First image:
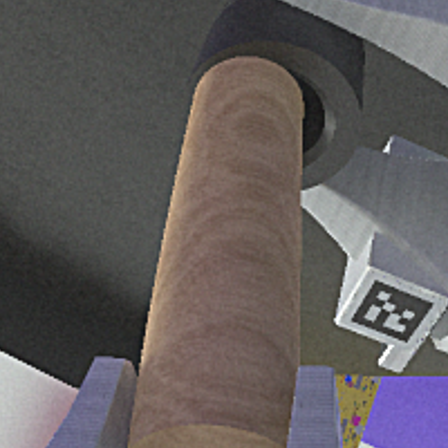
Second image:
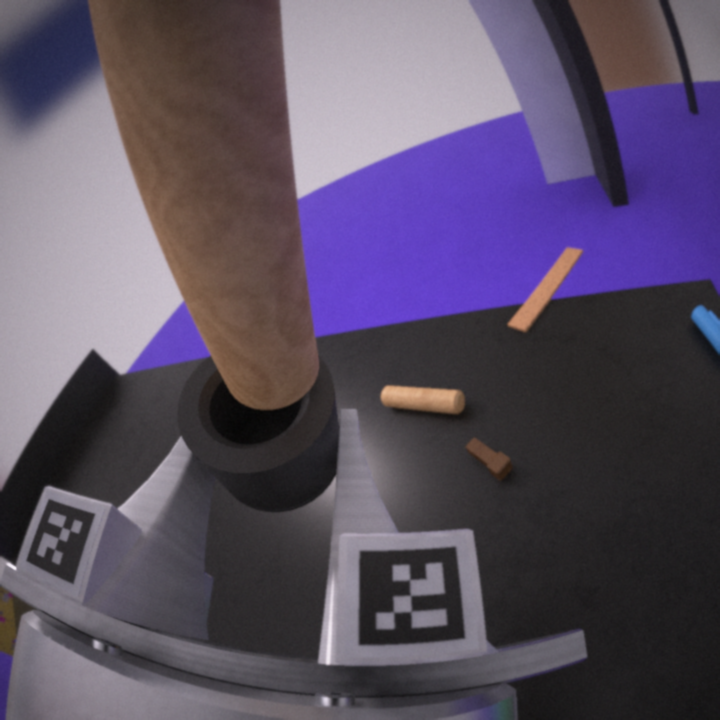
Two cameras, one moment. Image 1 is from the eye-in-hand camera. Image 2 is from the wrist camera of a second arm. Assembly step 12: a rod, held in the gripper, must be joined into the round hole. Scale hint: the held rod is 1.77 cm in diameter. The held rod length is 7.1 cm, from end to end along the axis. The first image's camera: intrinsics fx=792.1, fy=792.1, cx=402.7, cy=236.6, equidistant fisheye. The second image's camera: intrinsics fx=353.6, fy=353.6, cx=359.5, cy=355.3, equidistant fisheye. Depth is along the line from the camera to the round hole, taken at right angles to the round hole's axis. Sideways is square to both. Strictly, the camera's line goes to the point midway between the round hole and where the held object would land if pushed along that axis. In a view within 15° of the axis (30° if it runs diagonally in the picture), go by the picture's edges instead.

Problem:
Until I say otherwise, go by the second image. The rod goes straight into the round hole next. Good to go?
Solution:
No. Swing the rod's rear end 4 deg to the far side, pivoting on its leading end. Move the rod 5.3 mm left and 2.7 mm to the near side. Then slide it straight in.
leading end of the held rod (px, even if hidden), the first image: (249, 98)
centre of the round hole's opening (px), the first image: (270, 122)
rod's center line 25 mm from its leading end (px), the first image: (237, 194)
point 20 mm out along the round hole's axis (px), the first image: (254, 197)
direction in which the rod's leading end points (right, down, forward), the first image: [-0.09, -0.67, 0.74]
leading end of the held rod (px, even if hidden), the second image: (273, 373)
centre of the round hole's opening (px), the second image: (252, 396)
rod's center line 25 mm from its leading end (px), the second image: (241, 269)
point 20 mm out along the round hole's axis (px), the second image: (218, 315)
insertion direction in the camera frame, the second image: [0.02, 0.66, 0.75]
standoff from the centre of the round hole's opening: 0.7 mm
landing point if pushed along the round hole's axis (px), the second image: (274, 375)
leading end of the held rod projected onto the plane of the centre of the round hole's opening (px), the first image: (249, 95)
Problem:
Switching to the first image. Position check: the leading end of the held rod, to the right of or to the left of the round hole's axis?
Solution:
left
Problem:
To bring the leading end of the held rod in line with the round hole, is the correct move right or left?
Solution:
right
